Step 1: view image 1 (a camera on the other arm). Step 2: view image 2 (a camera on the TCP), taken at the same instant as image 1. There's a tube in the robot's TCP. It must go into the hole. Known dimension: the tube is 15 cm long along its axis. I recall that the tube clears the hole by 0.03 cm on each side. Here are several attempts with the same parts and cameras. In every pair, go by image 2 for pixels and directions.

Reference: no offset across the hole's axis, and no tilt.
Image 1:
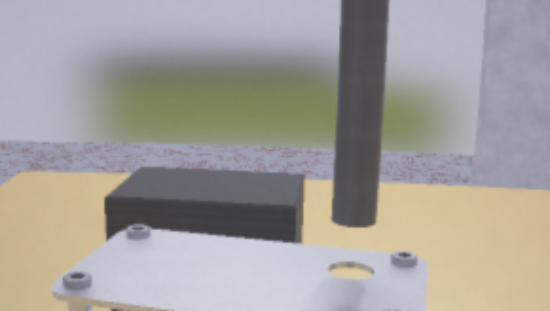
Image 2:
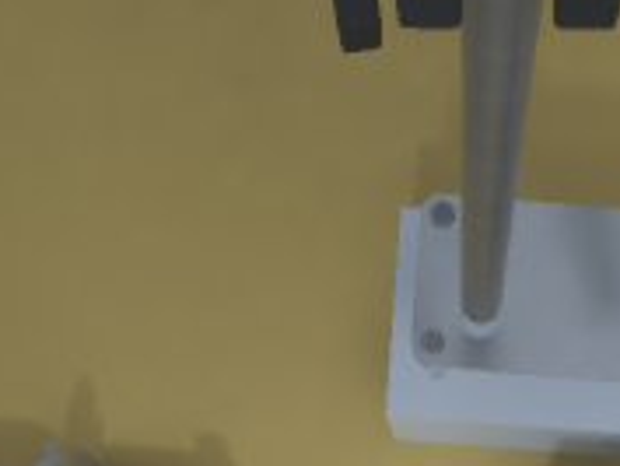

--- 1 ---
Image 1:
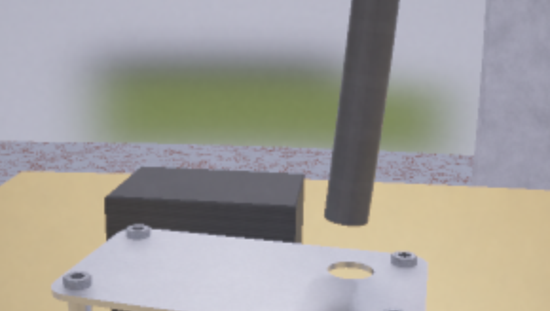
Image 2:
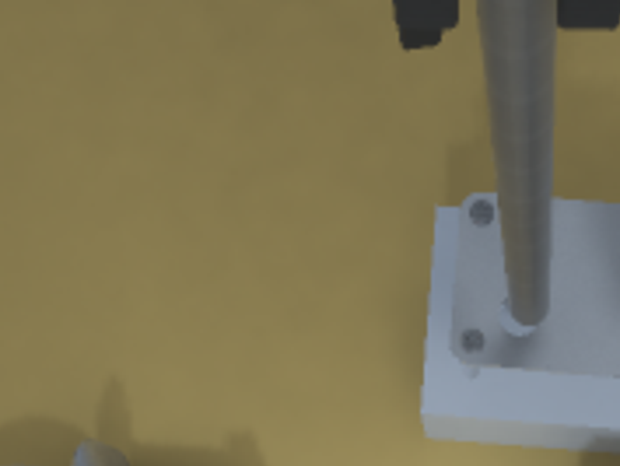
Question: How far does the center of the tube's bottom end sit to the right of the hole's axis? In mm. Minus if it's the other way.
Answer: 1.9
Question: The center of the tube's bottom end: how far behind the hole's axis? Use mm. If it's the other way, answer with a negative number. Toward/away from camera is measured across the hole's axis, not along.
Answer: -0.6

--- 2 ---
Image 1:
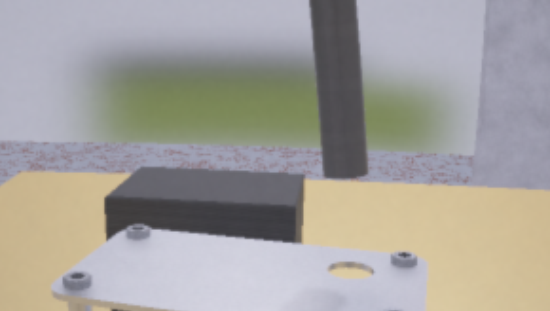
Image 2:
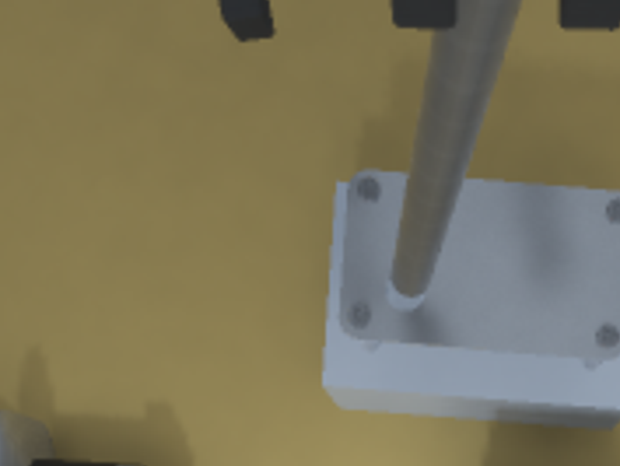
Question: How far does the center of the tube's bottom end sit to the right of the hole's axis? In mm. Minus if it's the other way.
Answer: 1.8
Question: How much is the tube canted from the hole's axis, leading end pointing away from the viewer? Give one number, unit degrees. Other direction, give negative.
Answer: 2
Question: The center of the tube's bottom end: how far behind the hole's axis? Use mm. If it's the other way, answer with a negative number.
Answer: -2.7
